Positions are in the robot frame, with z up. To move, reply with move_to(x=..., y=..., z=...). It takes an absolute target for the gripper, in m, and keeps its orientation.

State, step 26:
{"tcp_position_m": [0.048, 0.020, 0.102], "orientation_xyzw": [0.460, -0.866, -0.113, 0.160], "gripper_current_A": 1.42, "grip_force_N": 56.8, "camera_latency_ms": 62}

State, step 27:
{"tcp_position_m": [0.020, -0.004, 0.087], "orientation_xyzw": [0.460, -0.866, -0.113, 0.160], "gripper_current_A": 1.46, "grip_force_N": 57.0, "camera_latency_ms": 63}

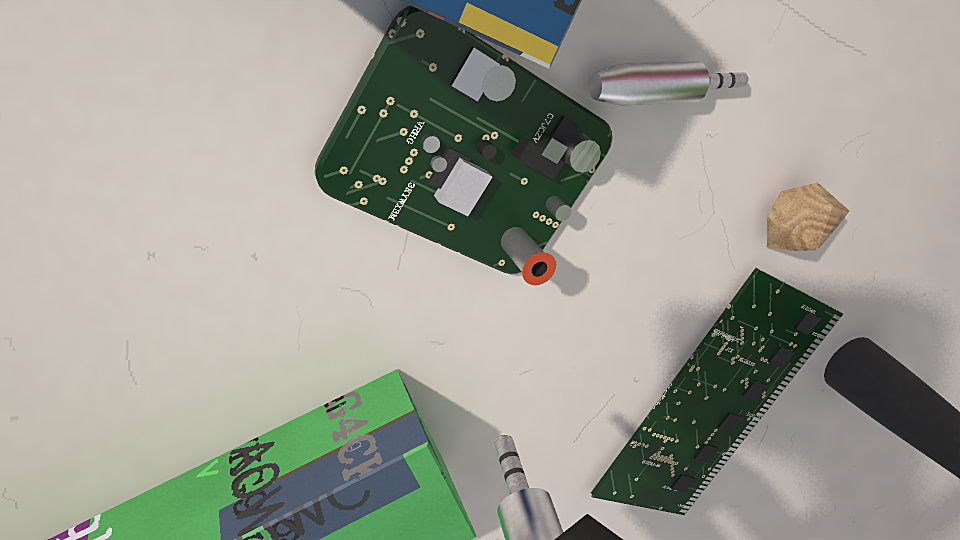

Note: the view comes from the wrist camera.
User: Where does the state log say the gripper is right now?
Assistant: [0.020, -0.004, 0.087]

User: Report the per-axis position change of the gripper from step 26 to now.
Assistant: [-0.028, -0.024, -0.015]

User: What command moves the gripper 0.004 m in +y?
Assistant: move_to(x=0.020, y=0.000, z=0.087)
